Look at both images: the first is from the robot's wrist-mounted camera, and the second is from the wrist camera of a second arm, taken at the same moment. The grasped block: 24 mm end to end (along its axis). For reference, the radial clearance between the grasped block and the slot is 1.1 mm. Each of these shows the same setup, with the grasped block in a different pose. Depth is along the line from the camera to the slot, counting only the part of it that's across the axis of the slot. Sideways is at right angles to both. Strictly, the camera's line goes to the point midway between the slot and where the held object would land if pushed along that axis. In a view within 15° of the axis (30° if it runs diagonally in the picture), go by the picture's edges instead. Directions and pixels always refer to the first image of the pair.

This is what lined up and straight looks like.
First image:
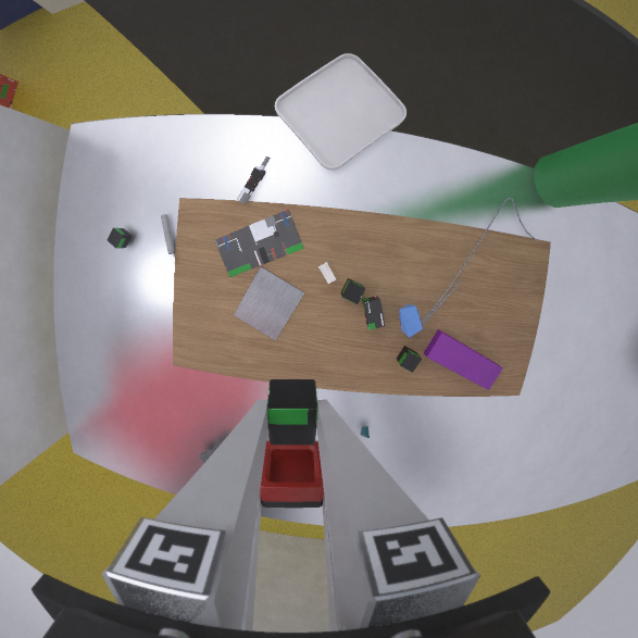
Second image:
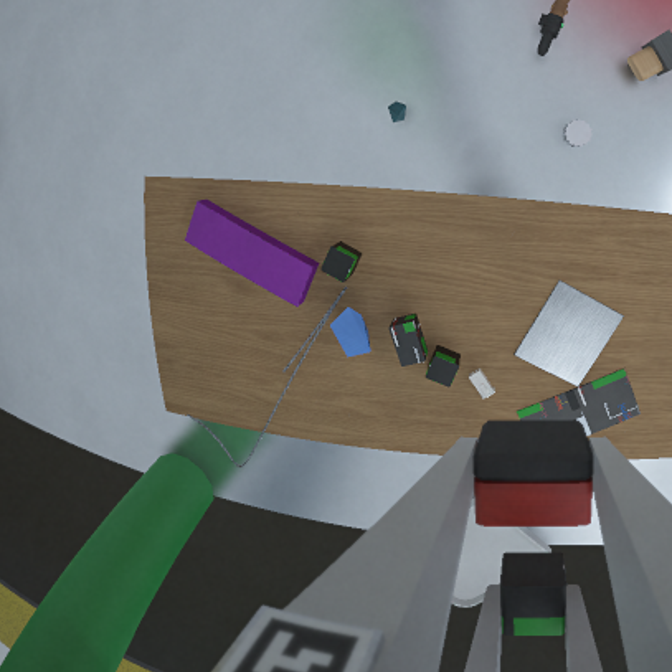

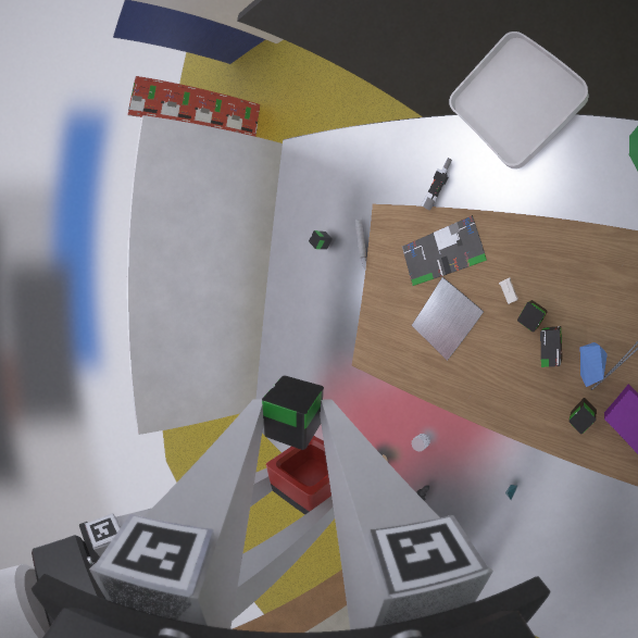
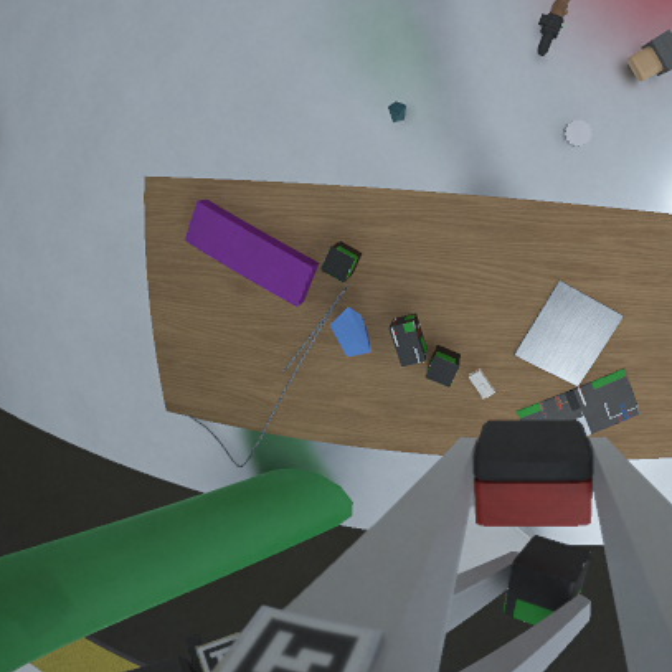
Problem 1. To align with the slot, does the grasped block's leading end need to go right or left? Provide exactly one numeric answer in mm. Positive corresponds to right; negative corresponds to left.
6
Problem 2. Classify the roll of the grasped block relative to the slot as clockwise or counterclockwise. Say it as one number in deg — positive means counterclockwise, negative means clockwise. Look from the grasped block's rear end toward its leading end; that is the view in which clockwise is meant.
21
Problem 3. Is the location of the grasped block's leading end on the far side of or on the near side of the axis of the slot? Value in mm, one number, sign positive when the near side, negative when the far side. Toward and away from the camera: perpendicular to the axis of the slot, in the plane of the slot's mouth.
-4
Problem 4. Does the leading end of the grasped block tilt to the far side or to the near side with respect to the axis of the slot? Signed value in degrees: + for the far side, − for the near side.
7
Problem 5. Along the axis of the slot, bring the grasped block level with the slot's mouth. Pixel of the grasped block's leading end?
(297, 458)

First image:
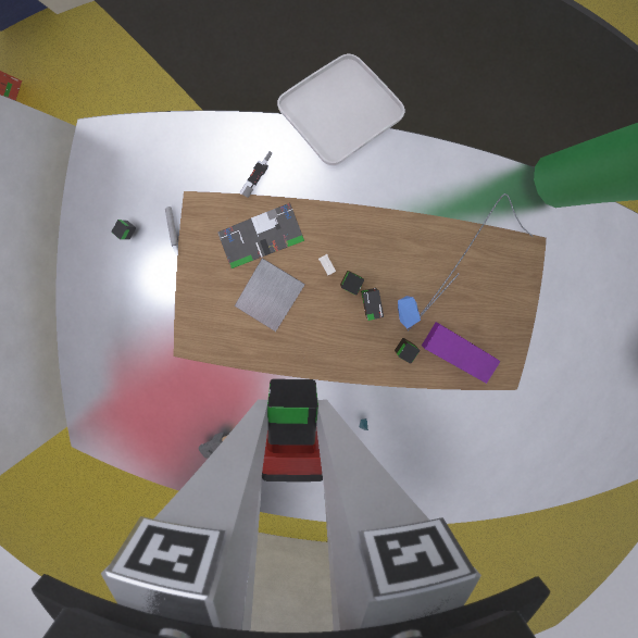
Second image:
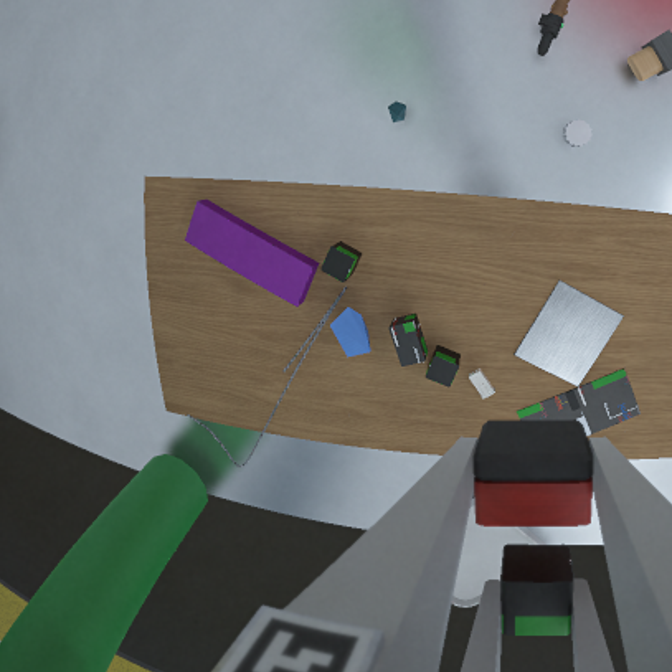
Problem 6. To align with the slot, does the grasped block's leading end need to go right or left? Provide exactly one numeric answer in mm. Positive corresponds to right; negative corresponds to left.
1
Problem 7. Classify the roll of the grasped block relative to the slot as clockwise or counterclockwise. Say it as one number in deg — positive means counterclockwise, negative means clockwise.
0
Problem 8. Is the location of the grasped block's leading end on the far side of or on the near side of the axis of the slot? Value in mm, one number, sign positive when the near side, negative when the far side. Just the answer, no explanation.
12
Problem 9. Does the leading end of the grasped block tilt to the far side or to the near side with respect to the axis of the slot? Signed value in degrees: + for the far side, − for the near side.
-1
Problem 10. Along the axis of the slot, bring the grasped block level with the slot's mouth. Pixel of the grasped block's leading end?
(291, 451)

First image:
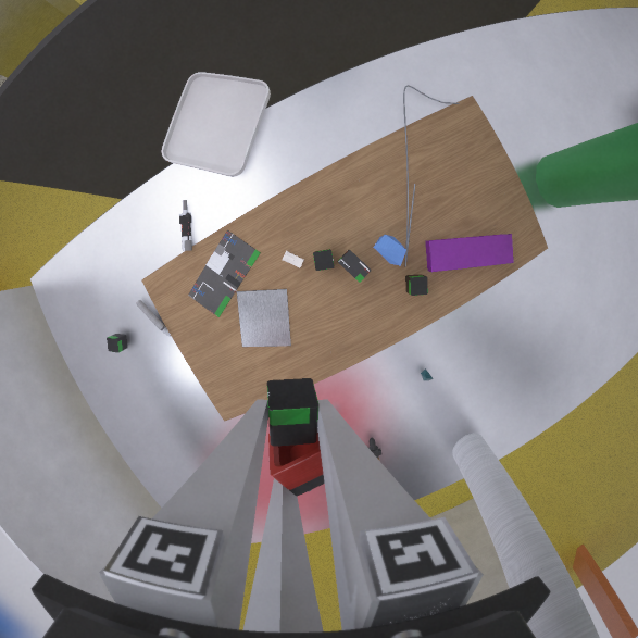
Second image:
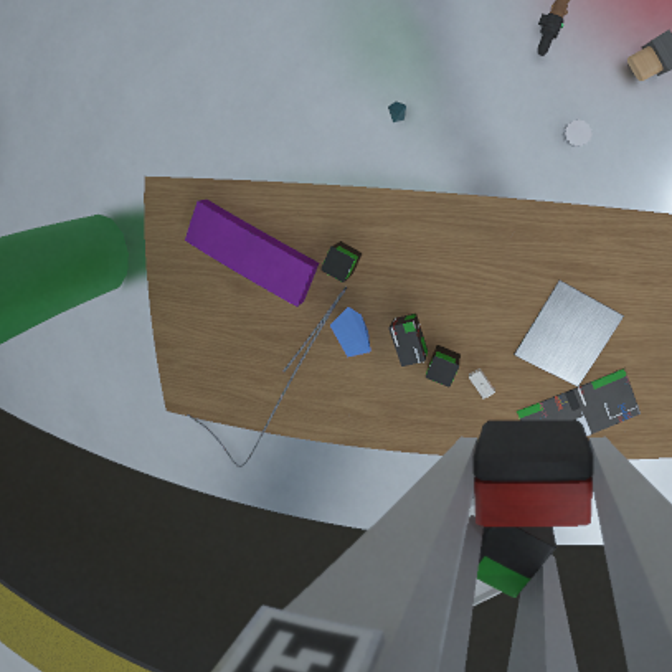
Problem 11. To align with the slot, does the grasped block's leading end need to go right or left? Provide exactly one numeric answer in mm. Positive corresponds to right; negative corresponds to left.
-2
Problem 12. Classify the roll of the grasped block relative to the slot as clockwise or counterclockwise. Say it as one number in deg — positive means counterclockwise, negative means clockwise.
-1
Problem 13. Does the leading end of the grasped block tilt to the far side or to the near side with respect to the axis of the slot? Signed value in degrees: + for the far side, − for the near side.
20
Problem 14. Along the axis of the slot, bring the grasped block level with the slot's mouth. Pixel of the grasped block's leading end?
(299, 437)

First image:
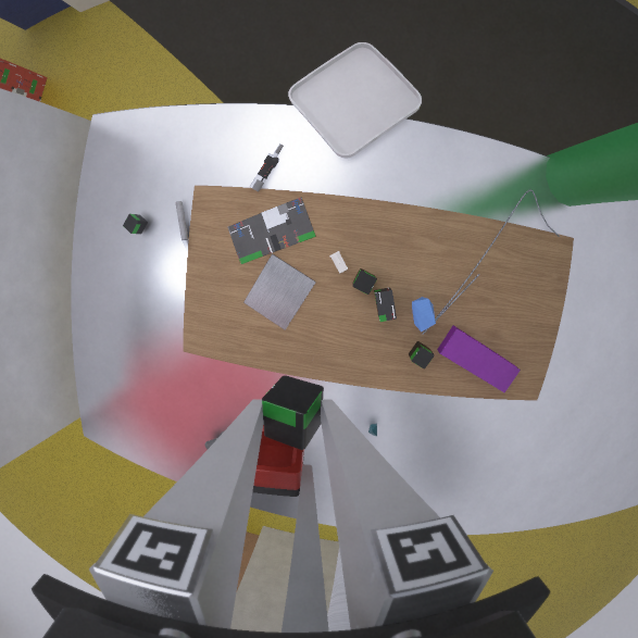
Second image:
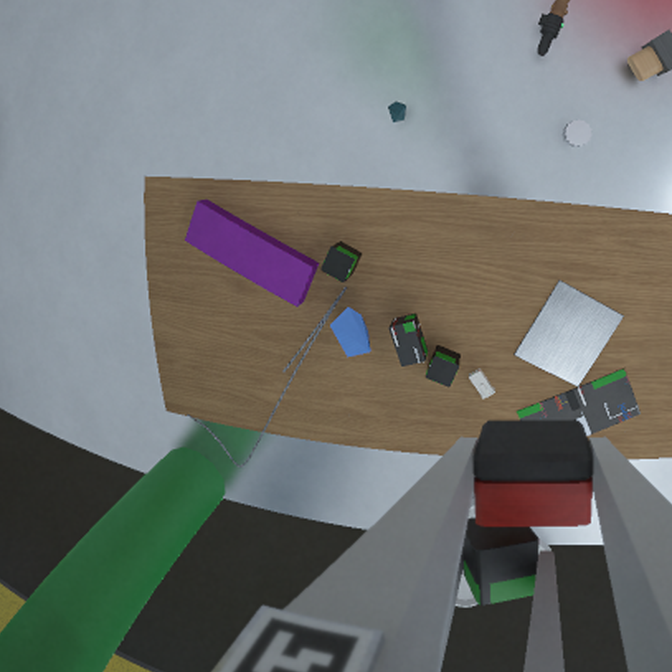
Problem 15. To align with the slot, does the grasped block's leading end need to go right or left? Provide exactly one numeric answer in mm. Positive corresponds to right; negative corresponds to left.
-12
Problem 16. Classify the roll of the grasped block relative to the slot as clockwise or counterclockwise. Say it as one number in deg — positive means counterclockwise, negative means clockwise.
-21
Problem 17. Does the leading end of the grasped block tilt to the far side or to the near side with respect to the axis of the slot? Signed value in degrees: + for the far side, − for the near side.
0
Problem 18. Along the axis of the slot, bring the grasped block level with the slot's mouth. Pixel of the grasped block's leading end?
(293, 445)

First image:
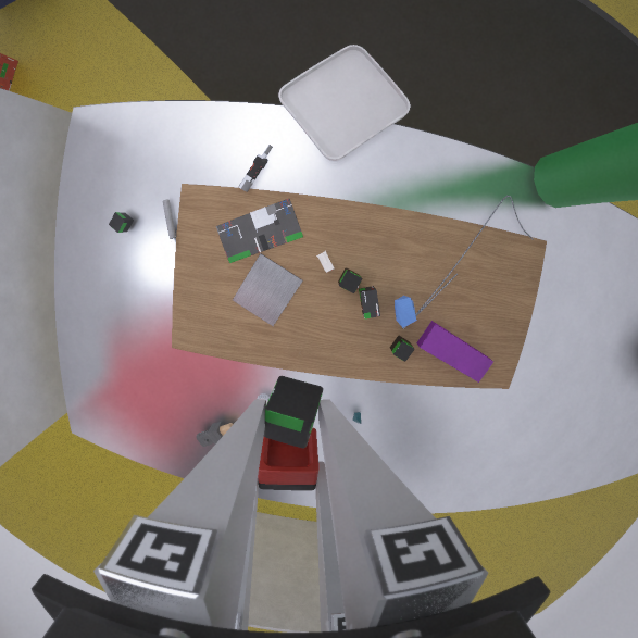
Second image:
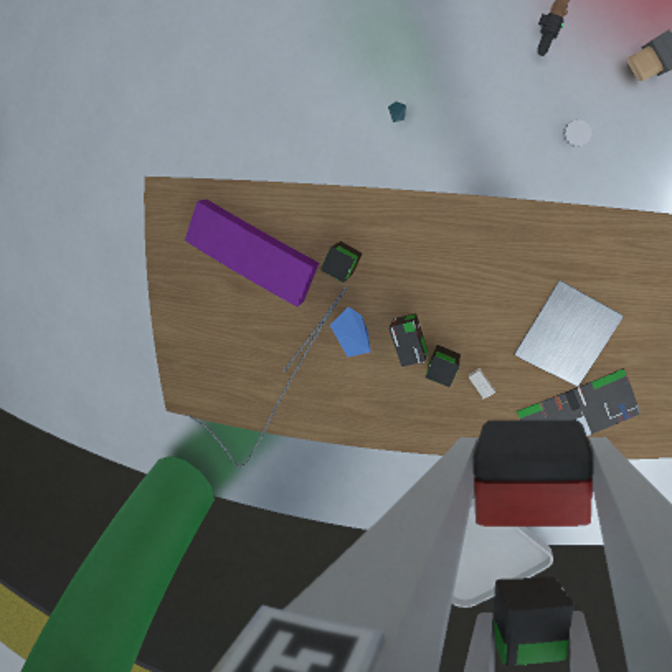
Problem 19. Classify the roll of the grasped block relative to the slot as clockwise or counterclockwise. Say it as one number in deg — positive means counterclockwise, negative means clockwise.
-15
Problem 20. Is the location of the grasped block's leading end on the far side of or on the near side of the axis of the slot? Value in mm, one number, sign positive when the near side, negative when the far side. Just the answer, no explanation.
10
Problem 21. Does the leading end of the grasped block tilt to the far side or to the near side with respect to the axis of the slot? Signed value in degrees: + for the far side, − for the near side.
9
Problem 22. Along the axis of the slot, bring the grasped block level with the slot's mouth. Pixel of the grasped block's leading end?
(288, 460)
